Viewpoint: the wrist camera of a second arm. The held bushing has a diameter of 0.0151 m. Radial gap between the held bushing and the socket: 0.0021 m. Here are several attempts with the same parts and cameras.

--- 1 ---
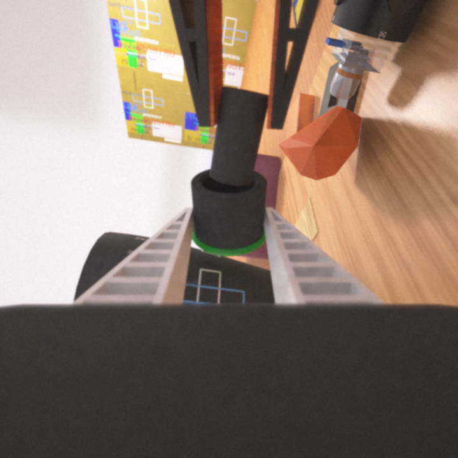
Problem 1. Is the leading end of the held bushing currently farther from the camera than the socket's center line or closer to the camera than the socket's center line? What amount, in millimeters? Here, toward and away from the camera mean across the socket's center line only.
closer, 2 mm
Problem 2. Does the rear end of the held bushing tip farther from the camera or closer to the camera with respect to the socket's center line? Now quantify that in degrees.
farther, 4 degrees
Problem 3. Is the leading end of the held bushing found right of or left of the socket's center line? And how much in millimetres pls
right, 1 mm
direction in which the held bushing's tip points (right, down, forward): [-0.17, 0.86, 0.48]

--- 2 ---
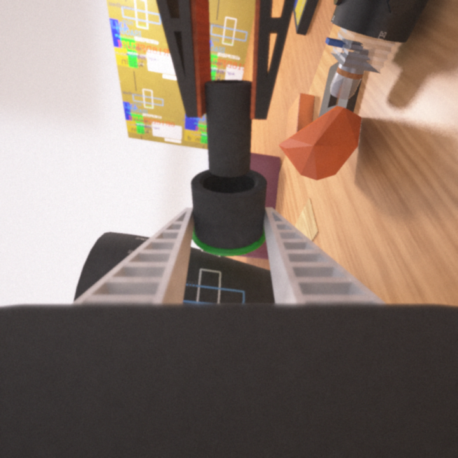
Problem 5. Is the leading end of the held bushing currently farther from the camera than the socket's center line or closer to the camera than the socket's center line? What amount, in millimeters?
farther, 2 mm
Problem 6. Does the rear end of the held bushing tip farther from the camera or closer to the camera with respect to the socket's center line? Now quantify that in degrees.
0 degrees
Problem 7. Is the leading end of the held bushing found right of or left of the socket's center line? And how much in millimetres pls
0 mm
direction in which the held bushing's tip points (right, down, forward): [0.00, 0.83, 0.55]

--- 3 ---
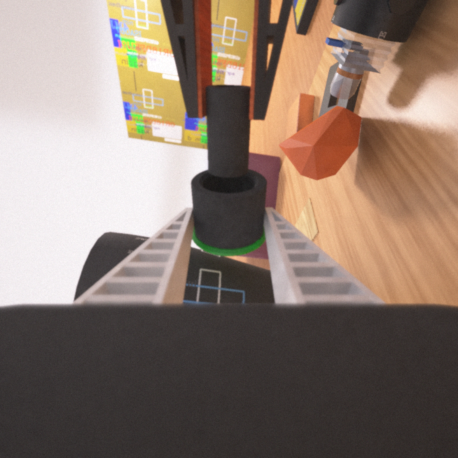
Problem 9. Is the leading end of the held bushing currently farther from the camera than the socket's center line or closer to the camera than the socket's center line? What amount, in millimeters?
farther, 4 mm
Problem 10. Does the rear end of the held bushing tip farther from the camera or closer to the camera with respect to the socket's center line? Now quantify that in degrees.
farther, 2 degrees
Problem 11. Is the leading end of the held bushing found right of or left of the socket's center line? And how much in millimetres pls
0 mm
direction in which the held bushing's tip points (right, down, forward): [-0.01, 0.85, 0.52]

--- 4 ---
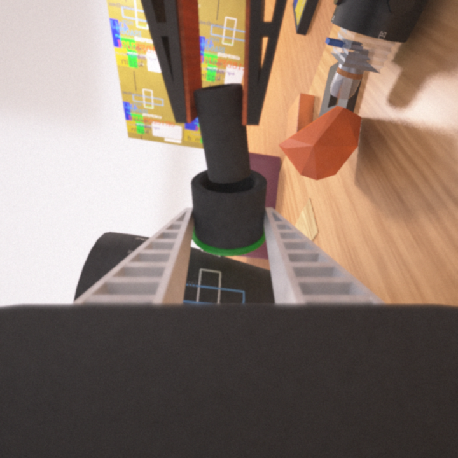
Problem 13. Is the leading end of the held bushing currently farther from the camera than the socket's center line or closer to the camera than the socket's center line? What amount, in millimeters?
closer, 1 mm
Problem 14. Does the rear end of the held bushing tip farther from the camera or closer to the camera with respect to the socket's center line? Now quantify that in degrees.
farther, 1 degree
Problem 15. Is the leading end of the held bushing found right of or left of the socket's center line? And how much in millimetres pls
0 mm
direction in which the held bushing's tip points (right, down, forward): [0.13, 0.83, 0.54]

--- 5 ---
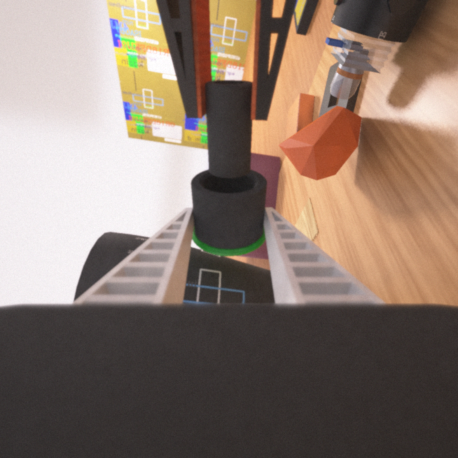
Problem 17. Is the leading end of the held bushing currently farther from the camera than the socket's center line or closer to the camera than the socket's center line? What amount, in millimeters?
farther, 1 mm
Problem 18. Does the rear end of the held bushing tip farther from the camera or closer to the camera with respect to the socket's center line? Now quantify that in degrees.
0 degrees
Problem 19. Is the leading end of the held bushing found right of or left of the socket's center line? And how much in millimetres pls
0 mm
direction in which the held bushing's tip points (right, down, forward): [0.00, 0.83, 0.55]

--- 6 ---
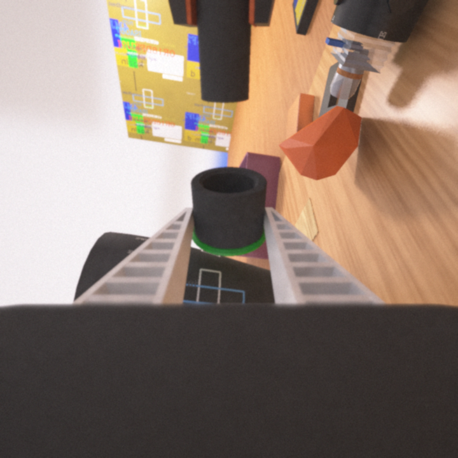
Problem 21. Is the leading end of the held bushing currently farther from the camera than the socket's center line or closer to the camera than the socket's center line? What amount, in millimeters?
farther, 2 mm
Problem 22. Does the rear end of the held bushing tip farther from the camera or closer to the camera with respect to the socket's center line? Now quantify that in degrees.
closer, 1 degree
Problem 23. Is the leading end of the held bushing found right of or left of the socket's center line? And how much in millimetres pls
left, 1 mm
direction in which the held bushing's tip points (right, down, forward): [0.00, 0.83, 0.56]

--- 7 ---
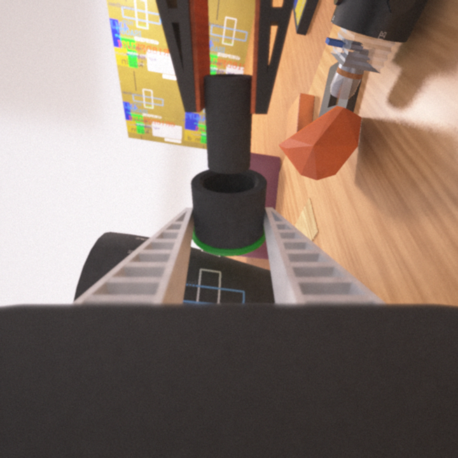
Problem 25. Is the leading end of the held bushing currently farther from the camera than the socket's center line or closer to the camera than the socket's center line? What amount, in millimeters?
0 mm
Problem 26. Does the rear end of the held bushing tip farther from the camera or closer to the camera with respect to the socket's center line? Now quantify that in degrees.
0 degrees
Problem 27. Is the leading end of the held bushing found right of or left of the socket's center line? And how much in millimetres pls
0 mm
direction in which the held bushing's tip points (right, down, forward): [0.00, 0.83, 0.55]
